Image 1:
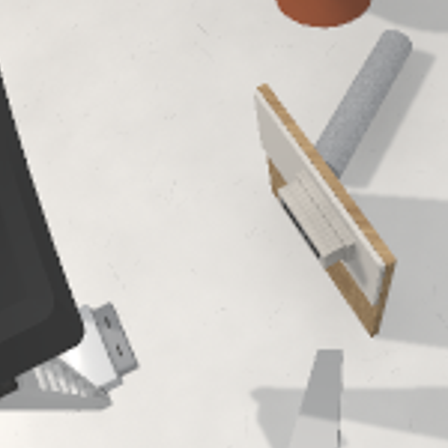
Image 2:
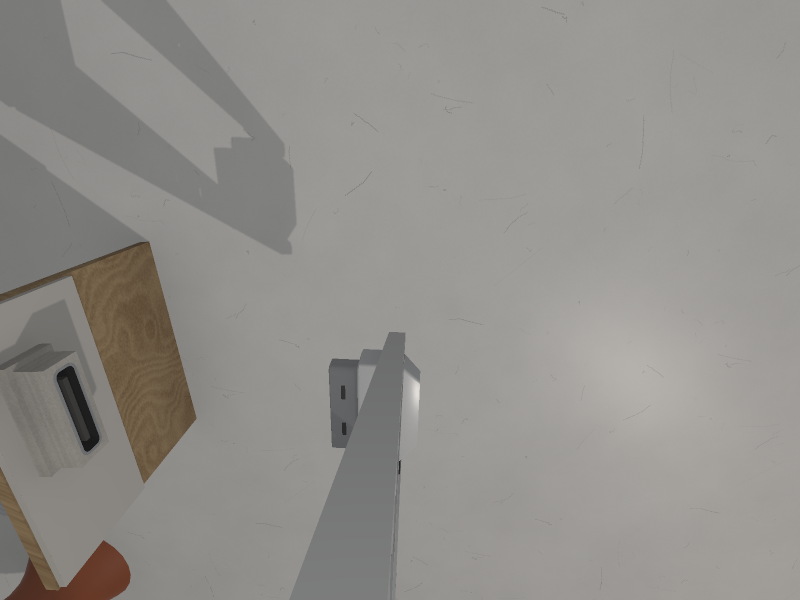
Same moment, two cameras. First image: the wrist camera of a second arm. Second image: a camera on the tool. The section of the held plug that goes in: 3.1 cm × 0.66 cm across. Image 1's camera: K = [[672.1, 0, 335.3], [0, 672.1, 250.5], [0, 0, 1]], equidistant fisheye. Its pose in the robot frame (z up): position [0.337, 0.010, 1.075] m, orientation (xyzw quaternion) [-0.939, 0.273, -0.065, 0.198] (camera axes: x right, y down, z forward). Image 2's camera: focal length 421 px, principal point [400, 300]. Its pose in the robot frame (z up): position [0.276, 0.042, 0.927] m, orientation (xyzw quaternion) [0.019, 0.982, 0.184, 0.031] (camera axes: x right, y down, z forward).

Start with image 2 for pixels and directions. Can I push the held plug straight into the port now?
No. Tilt the held plug's back end 3° toward the top of the picture and 2° toward the viewer, pivoting on its leading end. Shift the held plug 1.1 mm toward the bottom of the picture and 2.3 mm away from the viewer. Then slide it straight in.
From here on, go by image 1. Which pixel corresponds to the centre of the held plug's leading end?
[124, 334]
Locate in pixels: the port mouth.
[300, 229]
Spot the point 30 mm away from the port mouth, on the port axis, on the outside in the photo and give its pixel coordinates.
[240, 263]
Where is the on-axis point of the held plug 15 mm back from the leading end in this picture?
[93, 349]
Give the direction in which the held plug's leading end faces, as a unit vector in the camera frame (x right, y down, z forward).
[0.88, -0.43, 0.20]
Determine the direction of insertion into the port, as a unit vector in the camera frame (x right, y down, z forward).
[0.84, -0.49, 0.23]
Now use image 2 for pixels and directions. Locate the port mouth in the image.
[79, 409]
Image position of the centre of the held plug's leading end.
[332, 404]
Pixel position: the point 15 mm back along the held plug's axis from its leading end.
[378, 406]
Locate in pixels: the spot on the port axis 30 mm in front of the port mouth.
[163, 408]
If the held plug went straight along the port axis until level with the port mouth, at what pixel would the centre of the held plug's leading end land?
[74, 406]
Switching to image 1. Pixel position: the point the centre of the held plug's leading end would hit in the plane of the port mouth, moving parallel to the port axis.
[303, 232]
